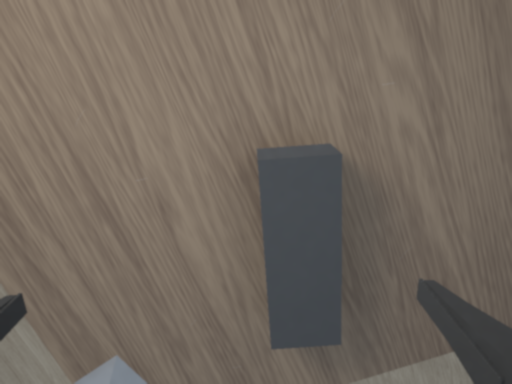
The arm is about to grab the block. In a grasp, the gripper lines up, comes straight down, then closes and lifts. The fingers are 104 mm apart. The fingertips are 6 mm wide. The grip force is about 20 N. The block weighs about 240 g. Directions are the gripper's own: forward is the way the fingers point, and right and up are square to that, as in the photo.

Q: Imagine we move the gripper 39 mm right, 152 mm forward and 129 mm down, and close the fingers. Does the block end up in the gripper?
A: Yes

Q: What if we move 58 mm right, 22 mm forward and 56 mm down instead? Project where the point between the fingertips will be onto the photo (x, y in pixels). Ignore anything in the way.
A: [391, 383]

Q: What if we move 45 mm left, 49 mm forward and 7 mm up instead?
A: [113, 210]

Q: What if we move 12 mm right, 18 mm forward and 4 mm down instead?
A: [265, 271]

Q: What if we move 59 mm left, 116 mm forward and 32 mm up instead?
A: [125, 122]
